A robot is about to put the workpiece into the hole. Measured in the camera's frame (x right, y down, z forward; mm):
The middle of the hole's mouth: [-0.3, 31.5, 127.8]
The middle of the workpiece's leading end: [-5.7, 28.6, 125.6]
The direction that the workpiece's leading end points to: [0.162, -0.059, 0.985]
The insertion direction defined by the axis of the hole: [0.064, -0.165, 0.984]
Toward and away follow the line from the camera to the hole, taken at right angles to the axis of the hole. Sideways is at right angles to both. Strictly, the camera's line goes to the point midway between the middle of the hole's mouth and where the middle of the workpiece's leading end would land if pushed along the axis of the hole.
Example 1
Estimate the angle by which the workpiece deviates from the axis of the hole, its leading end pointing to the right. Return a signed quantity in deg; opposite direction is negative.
7
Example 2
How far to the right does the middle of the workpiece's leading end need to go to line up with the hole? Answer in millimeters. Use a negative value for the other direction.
6
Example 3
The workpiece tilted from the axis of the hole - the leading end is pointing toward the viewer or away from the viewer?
Away
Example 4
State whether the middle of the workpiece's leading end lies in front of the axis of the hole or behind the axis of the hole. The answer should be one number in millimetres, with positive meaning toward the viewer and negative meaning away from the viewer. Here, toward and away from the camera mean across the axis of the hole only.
2
